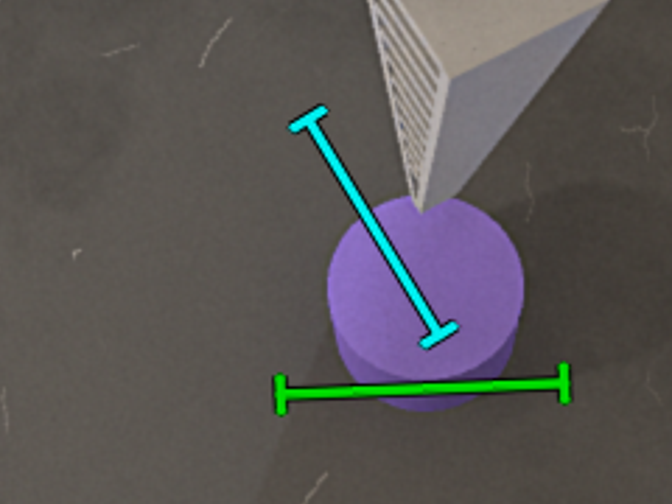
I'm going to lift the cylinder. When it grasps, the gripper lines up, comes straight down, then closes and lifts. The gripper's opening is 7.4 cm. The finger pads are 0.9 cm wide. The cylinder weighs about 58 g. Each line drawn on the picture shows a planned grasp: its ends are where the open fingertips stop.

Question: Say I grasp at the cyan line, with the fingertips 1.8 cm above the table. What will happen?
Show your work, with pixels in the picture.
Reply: Open fingertips: (308, 119) and (439, 335)
Way in: a finger hits the cylinder at (454, 310).
Answer: A finger hits the cylinder on the way in.
